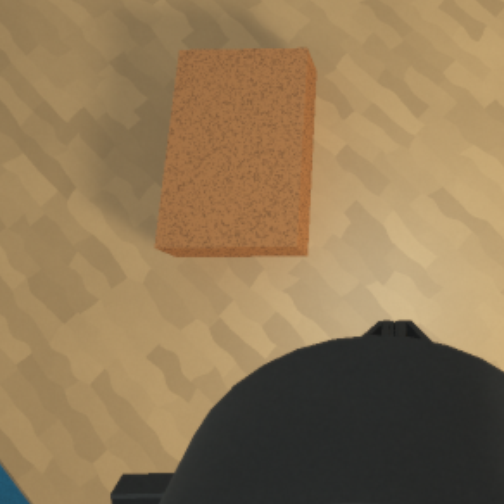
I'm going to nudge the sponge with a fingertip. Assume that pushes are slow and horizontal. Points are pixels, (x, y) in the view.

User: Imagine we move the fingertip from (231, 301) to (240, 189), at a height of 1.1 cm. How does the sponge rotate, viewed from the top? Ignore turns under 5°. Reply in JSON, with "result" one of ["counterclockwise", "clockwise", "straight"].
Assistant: {"result": "straight"}
